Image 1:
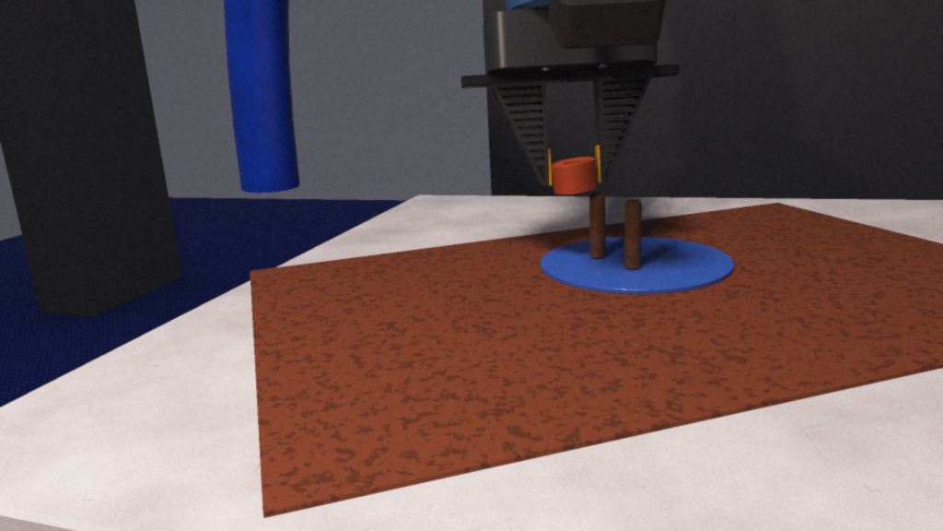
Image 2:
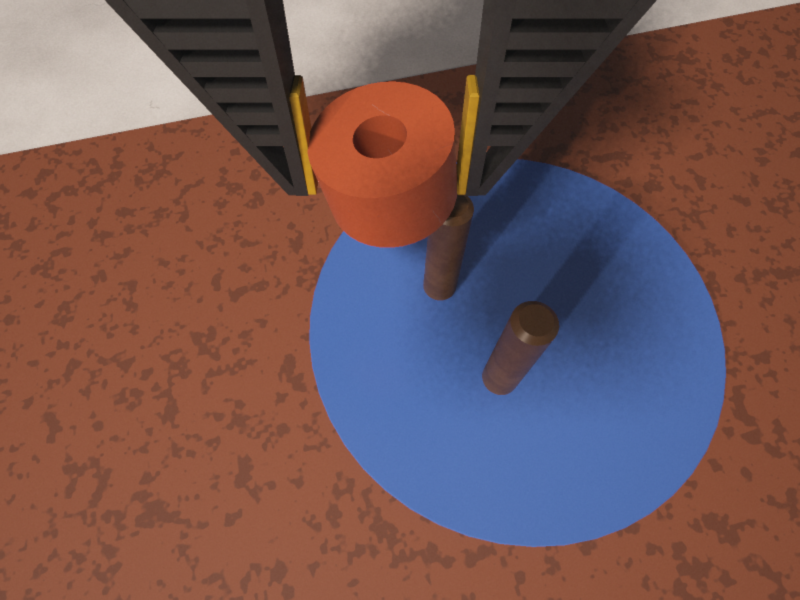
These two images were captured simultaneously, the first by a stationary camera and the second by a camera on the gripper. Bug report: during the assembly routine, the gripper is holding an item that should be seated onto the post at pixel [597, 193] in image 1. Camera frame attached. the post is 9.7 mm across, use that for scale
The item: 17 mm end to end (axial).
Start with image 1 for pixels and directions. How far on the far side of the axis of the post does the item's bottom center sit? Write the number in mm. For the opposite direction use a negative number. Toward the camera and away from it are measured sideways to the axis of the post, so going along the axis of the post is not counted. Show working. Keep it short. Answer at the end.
Image 1: bottom at [576, 189], post at [597, 193]
Image 2: bottom at [393, 193], post at [452, 204]
Let g be the gap along the axis, d the offset away from image 1's camera, and s the offset to the right in image 1
s ≈ -13.0 mm
In image 1 it looks 3.0 mm out along the axis: 0.98 g + 0.19 d = 3.0
In image 2 it looks 0.5 mm out along the axis: 0.59 g + 0.81 d - 0.02 s = 0.5
Solving: g = 3.5 mm, d = -2.3 mm
Answer: -2.3
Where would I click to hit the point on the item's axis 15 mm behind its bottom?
[572, 165]
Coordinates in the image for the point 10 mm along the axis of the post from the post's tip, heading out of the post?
[597, 177]
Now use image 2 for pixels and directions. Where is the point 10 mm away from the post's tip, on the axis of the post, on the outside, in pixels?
[457, 175]
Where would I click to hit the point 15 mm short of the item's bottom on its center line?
[381, 144]
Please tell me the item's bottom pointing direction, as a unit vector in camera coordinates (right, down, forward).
[0.13, 0.41, 0.90]
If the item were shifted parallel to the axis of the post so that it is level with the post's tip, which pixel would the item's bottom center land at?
[393, 202]
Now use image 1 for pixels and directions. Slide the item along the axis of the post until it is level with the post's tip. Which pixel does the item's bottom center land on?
[576, 194]
